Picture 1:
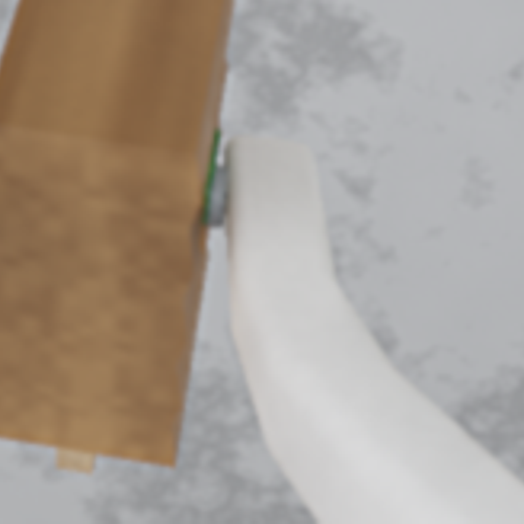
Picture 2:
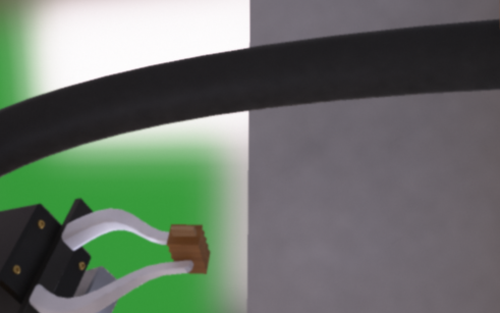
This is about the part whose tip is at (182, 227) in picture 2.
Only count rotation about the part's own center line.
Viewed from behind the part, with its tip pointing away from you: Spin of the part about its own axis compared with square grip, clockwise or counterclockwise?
clockwise
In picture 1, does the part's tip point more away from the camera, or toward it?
away
